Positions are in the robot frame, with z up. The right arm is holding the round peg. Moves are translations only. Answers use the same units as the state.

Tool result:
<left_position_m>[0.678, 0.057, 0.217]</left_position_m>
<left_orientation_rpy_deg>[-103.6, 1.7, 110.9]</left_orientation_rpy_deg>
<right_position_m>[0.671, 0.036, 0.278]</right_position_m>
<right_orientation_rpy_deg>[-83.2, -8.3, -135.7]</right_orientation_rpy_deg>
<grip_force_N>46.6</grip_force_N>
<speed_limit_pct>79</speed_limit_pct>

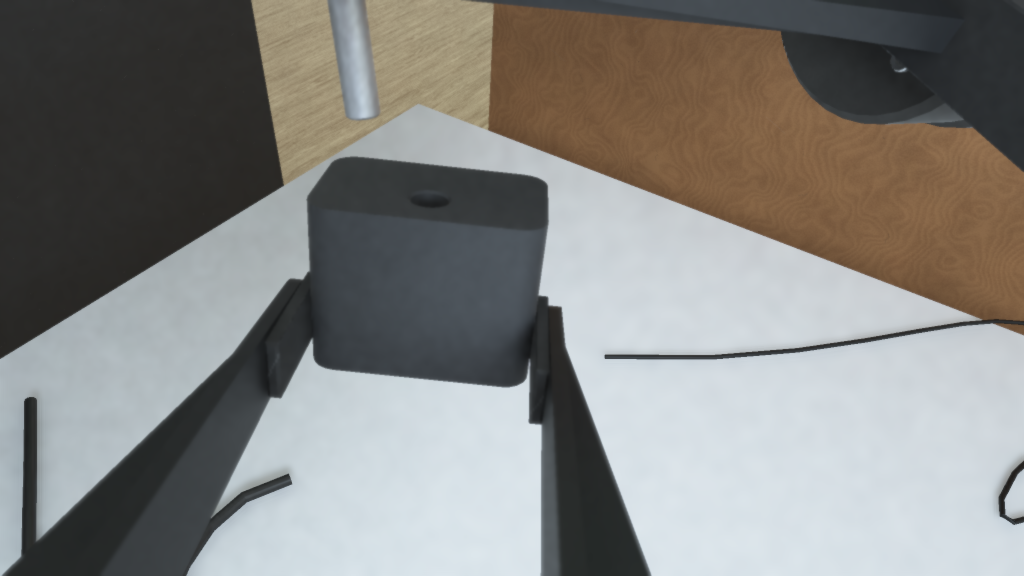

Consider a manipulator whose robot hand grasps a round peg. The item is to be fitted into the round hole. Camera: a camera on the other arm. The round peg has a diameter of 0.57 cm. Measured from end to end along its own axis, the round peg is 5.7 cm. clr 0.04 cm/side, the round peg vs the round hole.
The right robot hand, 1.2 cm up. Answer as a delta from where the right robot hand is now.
[0.000, 0.000, 0.012]

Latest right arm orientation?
[-83.2, -8.3, -135.7]
